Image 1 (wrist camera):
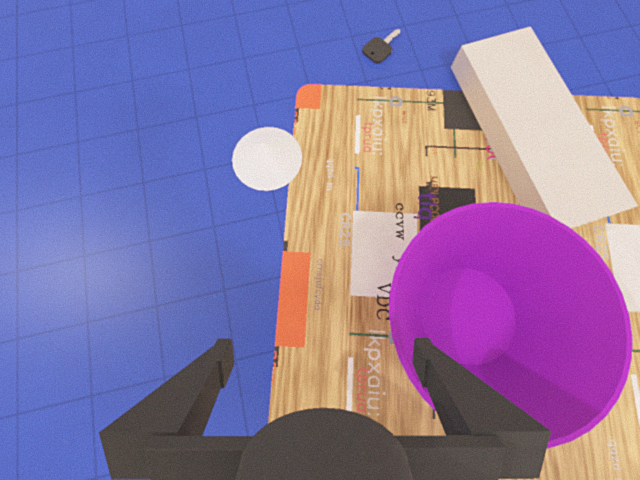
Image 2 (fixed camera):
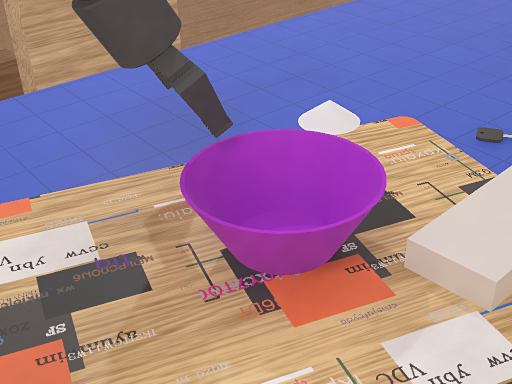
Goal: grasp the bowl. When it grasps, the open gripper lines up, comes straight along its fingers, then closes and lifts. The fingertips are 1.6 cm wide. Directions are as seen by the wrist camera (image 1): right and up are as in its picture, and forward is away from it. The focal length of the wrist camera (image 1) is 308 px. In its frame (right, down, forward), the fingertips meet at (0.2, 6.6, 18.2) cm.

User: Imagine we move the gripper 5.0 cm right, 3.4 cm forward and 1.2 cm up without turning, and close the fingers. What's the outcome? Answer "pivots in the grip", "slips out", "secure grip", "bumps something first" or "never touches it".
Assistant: pivots in the grip

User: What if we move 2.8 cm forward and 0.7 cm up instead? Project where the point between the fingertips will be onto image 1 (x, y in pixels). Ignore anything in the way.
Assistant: (322, 326)

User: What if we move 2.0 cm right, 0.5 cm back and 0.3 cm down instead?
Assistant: (358, 359)
